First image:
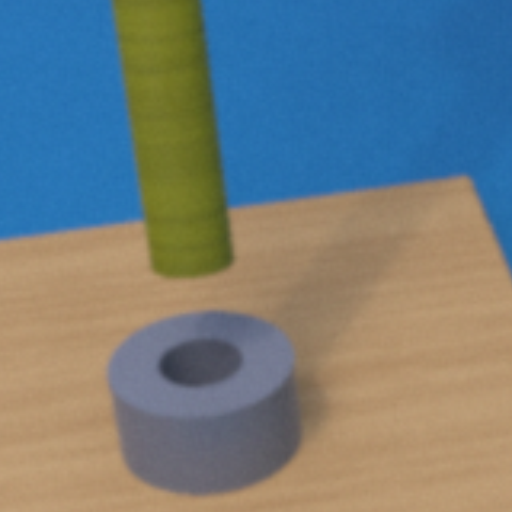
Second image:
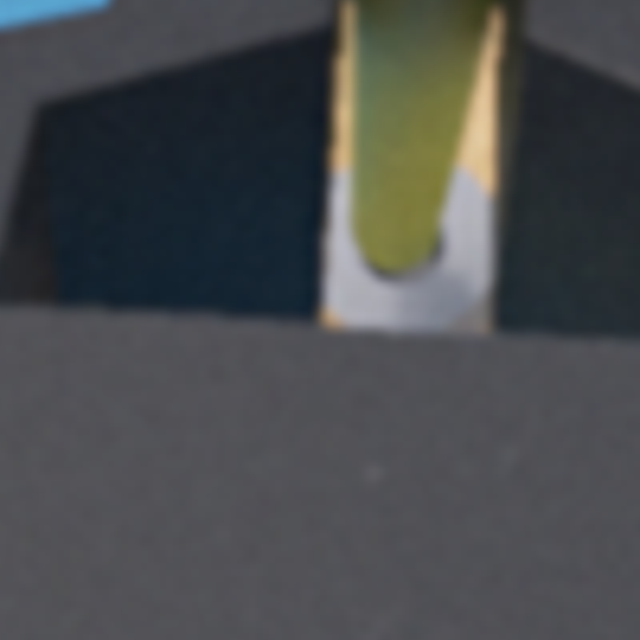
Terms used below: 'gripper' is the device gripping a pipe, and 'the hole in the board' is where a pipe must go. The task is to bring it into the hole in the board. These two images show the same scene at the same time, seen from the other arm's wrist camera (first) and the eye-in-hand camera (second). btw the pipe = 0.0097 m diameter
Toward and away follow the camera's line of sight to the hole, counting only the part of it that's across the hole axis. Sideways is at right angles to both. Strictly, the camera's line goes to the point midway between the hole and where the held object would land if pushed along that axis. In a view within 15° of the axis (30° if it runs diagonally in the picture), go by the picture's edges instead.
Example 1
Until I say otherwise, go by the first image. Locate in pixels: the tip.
(192, 263)
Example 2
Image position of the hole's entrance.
(200, 362)
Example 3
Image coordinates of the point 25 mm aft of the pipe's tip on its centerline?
(163, 46)
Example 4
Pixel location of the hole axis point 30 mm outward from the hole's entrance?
(168, 133)
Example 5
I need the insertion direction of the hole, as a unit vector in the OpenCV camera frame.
[0.04, 0.74, 0.67]
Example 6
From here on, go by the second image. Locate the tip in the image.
(395, 227)
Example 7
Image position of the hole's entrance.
(401, 242)
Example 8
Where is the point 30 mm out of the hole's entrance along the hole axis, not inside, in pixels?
(357, 169)
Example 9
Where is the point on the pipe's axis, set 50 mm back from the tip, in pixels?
(405, 139)
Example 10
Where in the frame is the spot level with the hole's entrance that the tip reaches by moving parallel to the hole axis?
(411, 254)
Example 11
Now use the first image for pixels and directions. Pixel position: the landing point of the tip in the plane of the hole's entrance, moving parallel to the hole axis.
(205, 353)
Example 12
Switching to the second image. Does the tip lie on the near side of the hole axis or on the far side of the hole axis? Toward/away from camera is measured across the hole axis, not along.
near side
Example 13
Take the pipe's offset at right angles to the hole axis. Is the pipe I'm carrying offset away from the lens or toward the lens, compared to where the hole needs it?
It's offset toward the lens.
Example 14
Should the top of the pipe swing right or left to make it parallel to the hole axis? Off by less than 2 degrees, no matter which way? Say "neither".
left
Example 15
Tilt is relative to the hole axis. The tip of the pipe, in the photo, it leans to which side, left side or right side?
left
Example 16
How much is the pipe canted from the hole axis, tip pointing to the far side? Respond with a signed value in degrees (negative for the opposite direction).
10
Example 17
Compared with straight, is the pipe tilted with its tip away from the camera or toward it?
It's tilted with its tip away from the camera.
